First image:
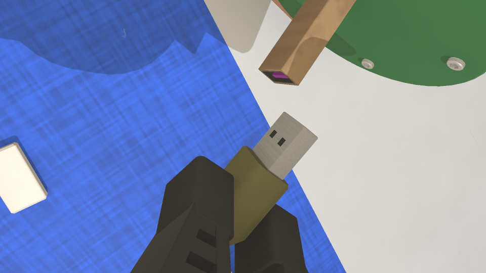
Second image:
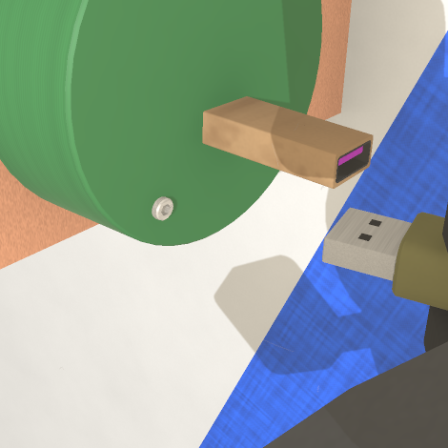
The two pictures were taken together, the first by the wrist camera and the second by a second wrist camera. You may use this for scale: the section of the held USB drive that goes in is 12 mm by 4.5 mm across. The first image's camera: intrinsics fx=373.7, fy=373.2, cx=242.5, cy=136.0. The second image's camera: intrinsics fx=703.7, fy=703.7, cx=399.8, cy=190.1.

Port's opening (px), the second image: (353, 161)
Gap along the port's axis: 12.3 mm
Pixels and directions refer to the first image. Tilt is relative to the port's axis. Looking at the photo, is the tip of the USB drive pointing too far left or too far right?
It's pointing too far right.
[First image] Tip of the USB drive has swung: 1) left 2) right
2
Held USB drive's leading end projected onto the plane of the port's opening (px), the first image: (330, 79)
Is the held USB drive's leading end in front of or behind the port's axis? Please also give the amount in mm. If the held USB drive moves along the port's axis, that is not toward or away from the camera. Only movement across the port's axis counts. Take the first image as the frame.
In front, 23.9 mm
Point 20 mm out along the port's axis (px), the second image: (443, 190)
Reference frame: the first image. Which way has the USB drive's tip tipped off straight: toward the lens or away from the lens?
Toward the lens, by 10°.
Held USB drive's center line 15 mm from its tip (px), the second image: (423, 256)
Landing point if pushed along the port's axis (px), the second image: (274, 210)
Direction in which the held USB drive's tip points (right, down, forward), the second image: [-0.95, -0.23, 0.19]
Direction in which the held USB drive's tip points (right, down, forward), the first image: [0.63, -0.77, -0.10]
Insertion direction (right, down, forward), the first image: [0.56, -0.82, 0.08]
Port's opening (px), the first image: (277, 76)
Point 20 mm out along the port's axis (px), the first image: (238, 133)
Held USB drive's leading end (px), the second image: (335, 233)
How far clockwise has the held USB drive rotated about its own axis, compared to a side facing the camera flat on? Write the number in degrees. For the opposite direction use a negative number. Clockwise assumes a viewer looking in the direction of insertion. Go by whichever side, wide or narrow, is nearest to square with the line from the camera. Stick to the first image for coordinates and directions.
30
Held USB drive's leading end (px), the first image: (300, 123)
